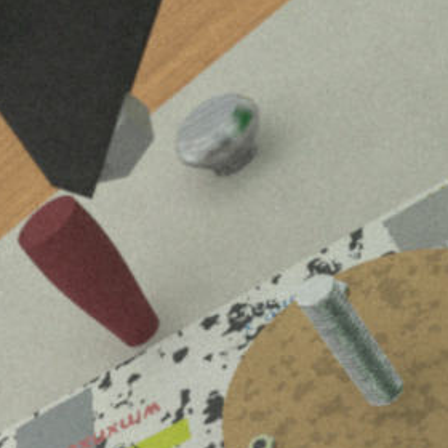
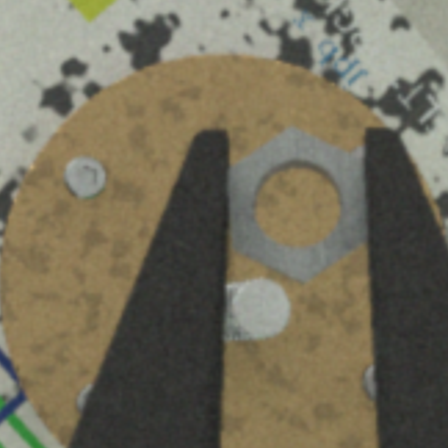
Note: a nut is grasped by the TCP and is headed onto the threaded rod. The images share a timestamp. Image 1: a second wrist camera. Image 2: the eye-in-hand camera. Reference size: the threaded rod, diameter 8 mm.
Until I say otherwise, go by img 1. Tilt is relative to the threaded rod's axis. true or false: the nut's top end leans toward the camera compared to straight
true

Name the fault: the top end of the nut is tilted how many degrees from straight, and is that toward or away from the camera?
11 degrees toward the camera

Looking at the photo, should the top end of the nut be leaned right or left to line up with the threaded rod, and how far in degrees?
Right, 13°

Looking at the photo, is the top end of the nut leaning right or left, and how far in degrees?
Left, 13°

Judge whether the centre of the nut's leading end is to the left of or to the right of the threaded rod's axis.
Left

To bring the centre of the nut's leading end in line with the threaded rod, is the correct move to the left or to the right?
Right
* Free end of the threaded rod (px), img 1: (314, 288)
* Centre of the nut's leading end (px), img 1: (123, 147)
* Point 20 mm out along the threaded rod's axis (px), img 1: (261, 213)
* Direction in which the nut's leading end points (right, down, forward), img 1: [0.73, 0.38, 0.56]
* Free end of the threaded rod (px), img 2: (262, 308)
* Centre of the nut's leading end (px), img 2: (297, 209)
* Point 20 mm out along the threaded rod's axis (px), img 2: (307, 302)
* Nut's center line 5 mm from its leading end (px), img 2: (297, 205)
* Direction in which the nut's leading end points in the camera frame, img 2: [0.07, 0.12, 0.99]
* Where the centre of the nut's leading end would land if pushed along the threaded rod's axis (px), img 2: (196, 244)
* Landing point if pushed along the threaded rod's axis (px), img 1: (257, 323)

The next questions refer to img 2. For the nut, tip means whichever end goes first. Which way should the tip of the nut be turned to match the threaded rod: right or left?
Left

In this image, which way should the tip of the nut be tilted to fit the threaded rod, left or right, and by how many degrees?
Left, 17 degrees

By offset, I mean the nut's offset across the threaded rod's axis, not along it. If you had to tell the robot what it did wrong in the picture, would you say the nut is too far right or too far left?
I'd say it's too far left.

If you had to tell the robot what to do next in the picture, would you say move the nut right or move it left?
I'd say move it right.
